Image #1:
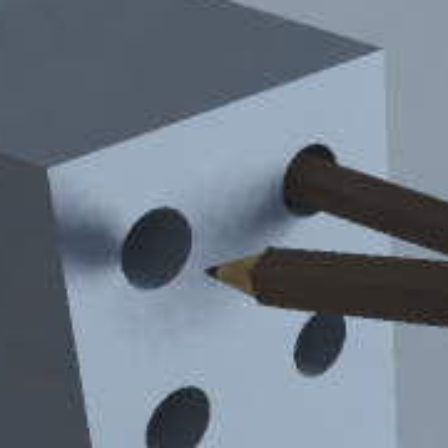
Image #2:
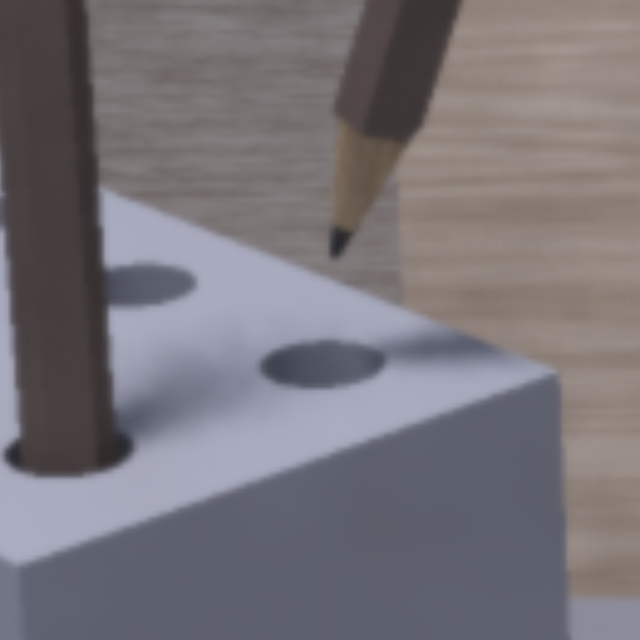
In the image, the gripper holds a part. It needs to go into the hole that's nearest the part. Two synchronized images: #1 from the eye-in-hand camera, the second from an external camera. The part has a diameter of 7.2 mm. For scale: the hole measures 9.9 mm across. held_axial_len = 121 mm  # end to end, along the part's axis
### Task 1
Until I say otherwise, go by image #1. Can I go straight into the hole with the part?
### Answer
No. Tilt the part's back end 9° down in the image and 18° away from the camera, pivoting on its leading end. Shift the part 1.4 mm away from the camera. Then push it straight in.
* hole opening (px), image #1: (157, 248)
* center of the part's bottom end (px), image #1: (208, 271)
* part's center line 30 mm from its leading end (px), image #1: (387, 288)
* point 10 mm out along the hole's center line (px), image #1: (227, 274)
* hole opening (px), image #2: (322, 364)
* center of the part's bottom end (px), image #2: (334, 256)
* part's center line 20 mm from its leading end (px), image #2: (404, 33)
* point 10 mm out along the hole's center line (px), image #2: (315, 243)
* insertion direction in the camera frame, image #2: [0.07, 0.96, 0.26]
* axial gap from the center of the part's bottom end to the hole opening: 8.7 mm
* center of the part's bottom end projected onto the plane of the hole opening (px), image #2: (340, 361)
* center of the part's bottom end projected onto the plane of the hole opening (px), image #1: (147, 248)
